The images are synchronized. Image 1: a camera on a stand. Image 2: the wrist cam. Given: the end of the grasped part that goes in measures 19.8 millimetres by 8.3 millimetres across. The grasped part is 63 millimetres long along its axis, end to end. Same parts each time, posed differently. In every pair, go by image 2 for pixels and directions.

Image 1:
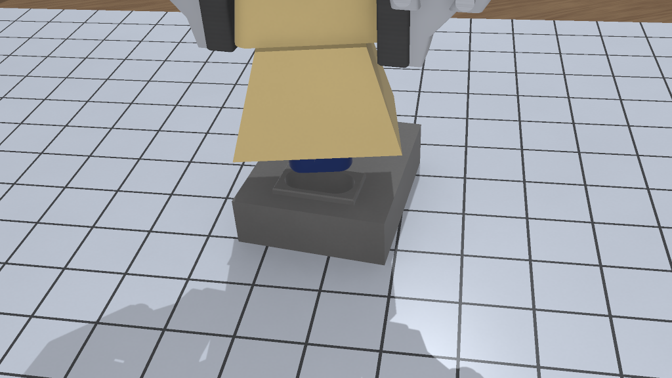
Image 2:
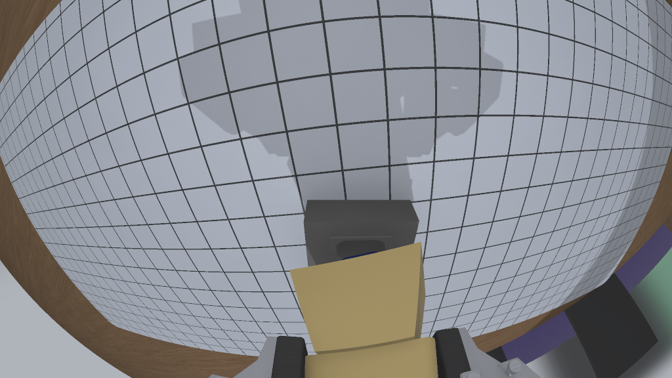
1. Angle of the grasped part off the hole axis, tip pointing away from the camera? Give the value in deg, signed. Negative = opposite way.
0.0
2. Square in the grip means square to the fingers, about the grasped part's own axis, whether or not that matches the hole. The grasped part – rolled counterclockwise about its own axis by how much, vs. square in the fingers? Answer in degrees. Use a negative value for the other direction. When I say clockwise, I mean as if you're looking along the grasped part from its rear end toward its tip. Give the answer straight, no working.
16.6
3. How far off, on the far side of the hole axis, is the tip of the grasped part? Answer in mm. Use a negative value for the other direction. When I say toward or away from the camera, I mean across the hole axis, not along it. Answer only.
2
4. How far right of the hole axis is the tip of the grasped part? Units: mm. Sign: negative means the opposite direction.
0
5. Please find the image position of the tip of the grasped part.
x=361, y=260
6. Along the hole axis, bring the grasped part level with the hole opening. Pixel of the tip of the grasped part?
x=360, y=253

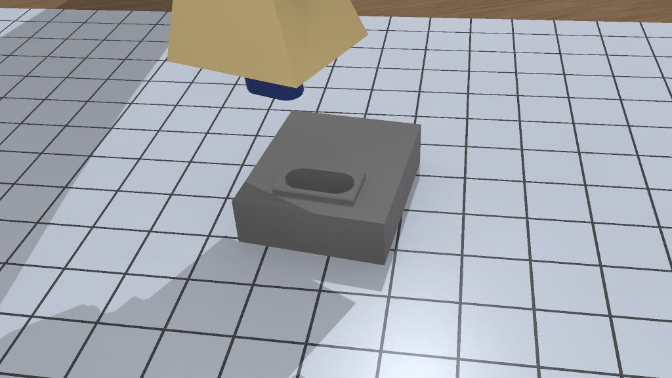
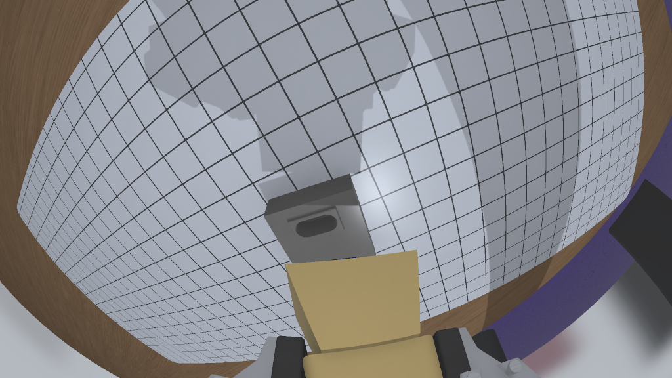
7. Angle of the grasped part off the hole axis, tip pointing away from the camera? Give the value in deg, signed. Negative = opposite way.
1.6
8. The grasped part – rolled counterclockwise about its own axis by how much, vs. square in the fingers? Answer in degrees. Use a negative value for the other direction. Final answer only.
0.2
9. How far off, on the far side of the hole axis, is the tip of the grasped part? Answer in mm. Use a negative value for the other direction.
-1
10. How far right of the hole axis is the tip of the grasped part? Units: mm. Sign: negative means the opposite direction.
13
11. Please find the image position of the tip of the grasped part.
x=346, y=264
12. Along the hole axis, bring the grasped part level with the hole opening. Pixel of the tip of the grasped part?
x=341, y=224

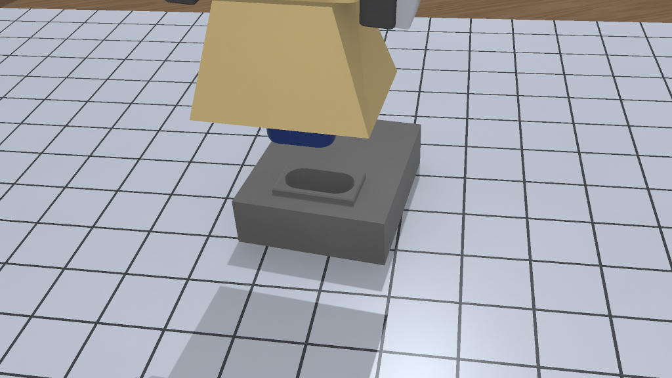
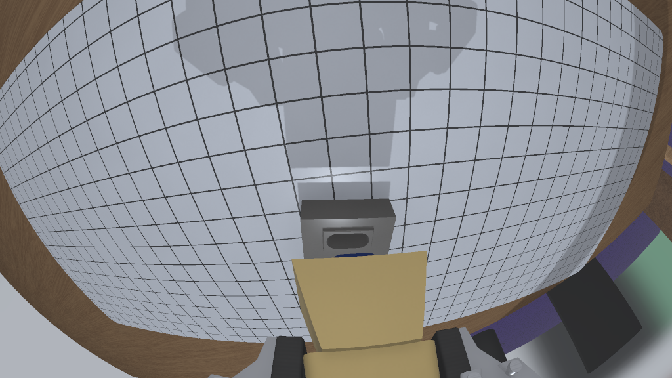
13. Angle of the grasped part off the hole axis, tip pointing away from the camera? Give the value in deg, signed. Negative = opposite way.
1.4
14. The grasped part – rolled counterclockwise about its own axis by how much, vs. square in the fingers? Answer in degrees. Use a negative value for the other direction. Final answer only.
-0.1
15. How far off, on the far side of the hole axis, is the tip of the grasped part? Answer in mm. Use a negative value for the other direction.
-12
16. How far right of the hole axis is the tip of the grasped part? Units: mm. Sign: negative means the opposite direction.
2
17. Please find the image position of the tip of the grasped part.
x=354, y=259
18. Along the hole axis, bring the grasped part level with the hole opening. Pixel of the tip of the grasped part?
x=349, y=223
